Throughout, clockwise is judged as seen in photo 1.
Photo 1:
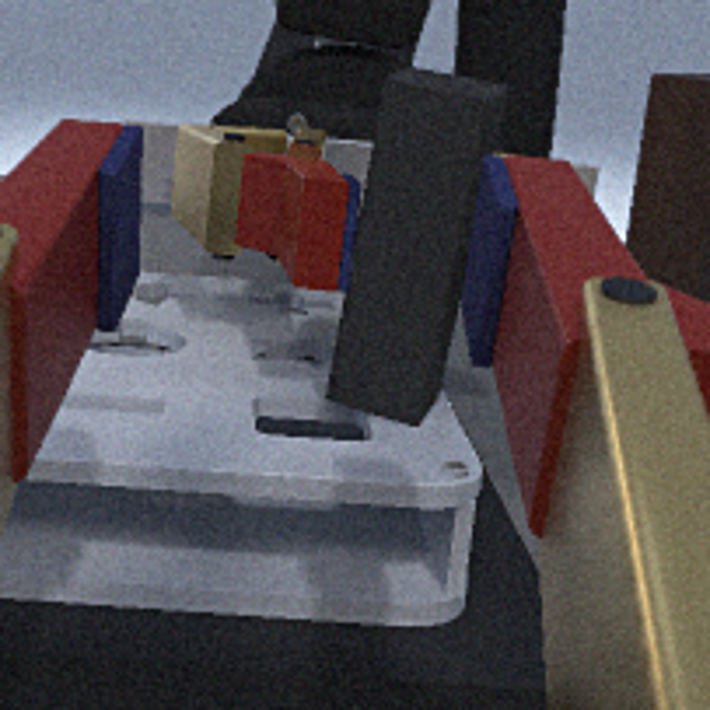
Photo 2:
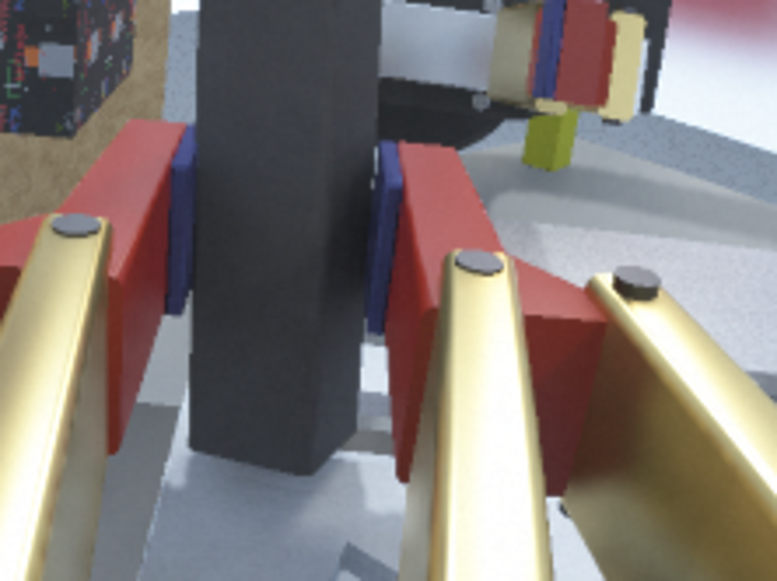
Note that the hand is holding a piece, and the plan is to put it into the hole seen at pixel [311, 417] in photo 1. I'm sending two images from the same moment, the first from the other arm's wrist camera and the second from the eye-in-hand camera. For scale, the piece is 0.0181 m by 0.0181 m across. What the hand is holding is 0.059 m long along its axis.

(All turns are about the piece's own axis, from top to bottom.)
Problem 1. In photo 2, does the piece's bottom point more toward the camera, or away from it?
Away
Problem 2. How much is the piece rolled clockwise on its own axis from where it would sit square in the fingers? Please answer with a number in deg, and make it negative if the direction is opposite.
+22
